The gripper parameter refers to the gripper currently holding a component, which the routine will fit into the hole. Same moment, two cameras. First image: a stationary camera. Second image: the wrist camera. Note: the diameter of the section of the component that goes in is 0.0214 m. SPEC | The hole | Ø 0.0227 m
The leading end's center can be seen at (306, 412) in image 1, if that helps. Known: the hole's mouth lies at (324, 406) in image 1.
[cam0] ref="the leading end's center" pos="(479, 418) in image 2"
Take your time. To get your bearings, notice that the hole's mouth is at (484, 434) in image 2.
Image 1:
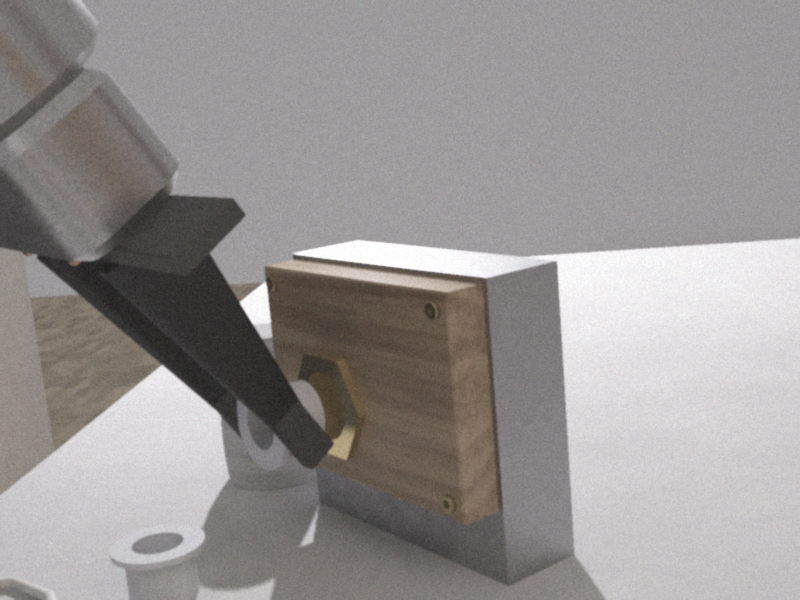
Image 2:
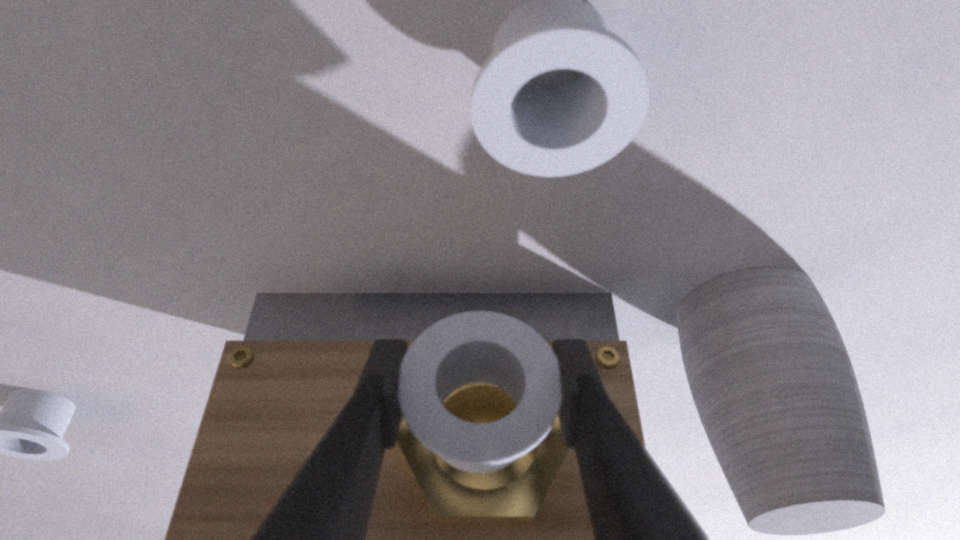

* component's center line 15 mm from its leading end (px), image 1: (266, 423)
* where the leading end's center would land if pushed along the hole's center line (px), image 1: (326, 406)

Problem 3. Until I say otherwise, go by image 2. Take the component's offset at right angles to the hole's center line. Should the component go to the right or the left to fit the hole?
It should go to the right.

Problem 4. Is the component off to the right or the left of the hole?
It's off to the left.
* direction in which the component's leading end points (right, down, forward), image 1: [0.79, -0.17, 0.59]
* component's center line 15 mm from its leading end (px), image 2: (480, 385)
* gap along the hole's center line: 7.9 mm
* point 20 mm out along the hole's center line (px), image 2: (485, 391)
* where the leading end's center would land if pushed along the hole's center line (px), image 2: (479, 434)

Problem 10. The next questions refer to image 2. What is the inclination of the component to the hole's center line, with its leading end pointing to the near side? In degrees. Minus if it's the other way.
-1.2
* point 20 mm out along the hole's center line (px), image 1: (272, 421)
